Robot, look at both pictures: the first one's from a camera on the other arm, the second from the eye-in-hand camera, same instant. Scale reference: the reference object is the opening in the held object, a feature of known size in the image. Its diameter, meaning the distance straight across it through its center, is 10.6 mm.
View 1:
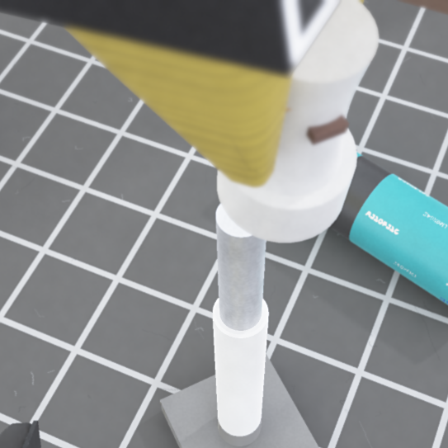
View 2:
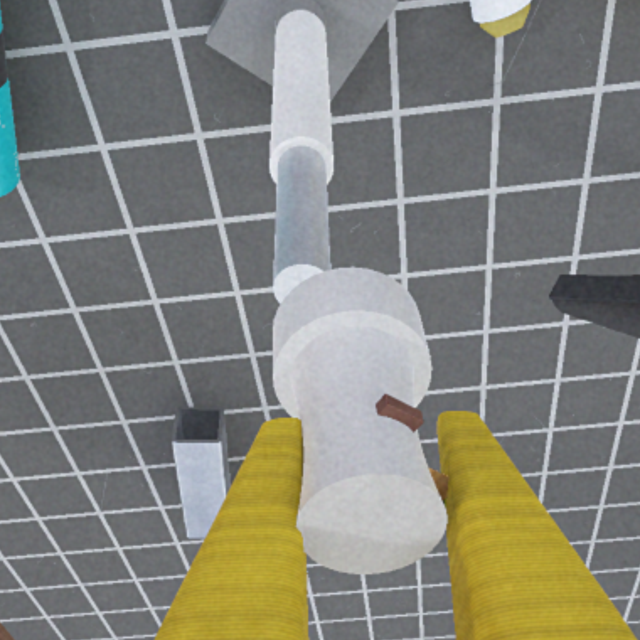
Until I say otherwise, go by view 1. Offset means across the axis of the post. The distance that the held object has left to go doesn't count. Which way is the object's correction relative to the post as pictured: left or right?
Left

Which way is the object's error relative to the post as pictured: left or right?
Right

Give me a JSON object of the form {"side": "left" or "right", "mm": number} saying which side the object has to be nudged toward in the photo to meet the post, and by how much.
{"side": "left", "mm": 7}

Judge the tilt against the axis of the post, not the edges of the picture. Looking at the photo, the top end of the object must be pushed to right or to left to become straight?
left

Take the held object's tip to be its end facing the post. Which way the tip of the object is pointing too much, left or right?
It points too much to the left.

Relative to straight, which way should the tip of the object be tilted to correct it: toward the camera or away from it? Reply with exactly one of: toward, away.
toward

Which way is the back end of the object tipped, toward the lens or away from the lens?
Toward the lens

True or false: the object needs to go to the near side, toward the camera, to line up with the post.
False

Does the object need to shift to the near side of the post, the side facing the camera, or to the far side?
far
